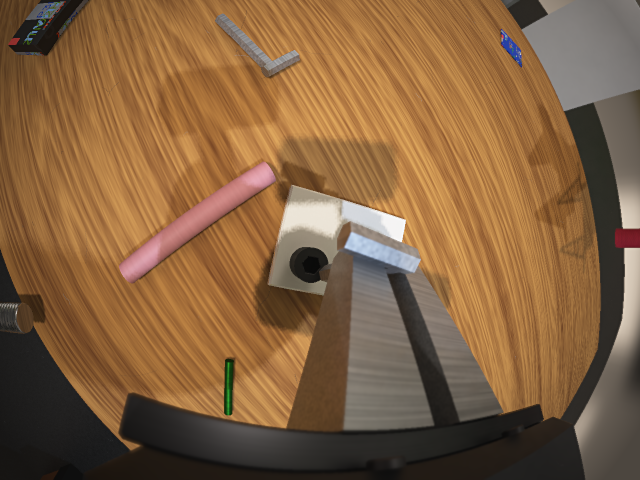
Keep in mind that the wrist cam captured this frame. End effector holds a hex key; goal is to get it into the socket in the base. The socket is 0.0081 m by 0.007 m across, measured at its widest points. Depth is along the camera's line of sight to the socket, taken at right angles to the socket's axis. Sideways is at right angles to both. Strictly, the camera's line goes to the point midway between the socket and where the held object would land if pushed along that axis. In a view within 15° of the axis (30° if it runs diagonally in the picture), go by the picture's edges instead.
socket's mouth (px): [311, 265]
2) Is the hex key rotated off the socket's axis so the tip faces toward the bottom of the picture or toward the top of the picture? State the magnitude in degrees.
13° down
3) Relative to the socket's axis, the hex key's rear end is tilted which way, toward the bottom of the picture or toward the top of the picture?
up
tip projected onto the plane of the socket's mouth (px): [324, 273]
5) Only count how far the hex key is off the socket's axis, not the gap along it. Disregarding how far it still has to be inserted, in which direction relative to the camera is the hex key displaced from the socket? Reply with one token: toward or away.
away
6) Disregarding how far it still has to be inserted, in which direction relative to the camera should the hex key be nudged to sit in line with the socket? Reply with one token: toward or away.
toward
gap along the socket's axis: 3.0 mm
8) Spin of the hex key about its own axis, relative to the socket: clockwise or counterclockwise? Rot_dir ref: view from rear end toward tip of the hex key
clockwise
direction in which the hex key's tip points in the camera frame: [-0.37, 0.20, 0.91]
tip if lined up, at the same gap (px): [313, 266]
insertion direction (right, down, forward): [-0.30, -0.01, 0.95]
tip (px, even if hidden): [326, 274]
